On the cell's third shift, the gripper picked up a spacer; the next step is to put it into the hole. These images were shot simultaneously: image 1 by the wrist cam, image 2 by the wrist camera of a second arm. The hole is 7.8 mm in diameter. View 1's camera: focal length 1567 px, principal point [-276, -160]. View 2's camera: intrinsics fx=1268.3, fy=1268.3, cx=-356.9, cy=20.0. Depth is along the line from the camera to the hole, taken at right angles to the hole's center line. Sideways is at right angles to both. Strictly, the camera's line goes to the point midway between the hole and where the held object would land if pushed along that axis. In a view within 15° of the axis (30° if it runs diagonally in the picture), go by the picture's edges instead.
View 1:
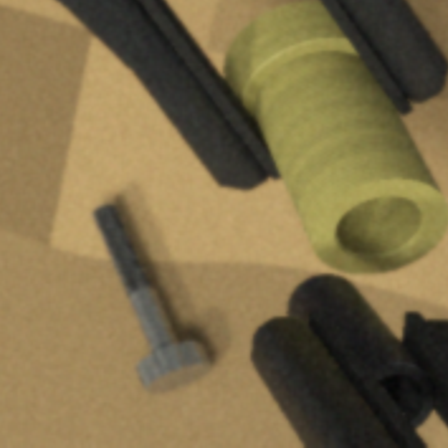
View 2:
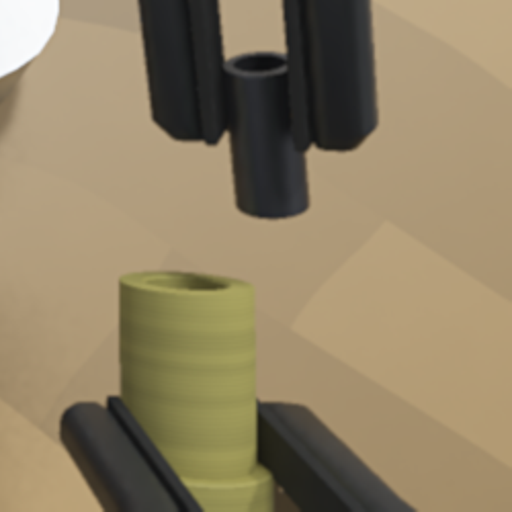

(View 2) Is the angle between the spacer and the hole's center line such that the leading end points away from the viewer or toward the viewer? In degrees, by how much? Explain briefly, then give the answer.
If it were straight, the spacer would be seen about 83° from end-on
It's seen about 63° from end-on
Its tail end leans 83 - 63 = 20° toward the viewer, so its leading end points away from the viewer
Answer: away, 20°
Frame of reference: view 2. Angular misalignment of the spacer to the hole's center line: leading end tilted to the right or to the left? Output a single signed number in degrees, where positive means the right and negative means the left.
4
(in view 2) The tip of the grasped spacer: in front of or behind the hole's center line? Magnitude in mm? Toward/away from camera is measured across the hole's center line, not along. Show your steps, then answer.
View 2: leading end at [272, 203], hole at [185, 282]
View 1: leading end at [324, 308], hole at [380, 228]
Let g be the gap along the axis, d the offset away from view 2's camera, and s the offset to the right in view 2
s ≈ 7.9 mm
In view 2 it looks 8.2 mm out along the axis: 0.99 g + 0.17 d = 8.2
In view 1 it looks 4.6 mm out along the axis: 0.78 g + 0.6 d - 0.17 s = 4.6
Solving: g = 8.5 mm, d = -1.1 mm
Answer: in front, 1.1 mm
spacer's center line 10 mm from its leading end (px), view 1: [370, 368]
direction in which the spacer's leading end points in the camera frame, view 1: [0.00, -0.20, 0.98]
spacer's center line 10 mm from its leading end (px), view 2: [263, 110]
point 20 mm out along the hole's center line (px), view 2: [184, 85]
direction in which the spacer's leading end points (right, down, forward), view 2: [0.22, 0.94, 0.27]
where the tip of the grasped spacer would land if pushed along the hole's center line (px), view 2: [272, 290]
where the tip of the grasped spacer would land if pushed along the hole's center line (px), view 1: [293, 235]
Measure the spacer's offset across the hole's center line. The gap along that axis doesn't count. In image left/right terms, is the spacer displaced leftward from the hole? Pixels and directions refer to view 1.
Yes
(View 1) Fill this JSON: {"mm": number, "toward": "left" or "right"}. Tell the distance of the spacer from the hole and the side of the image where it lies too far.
{"mm": 7.4, "toward": "left"}
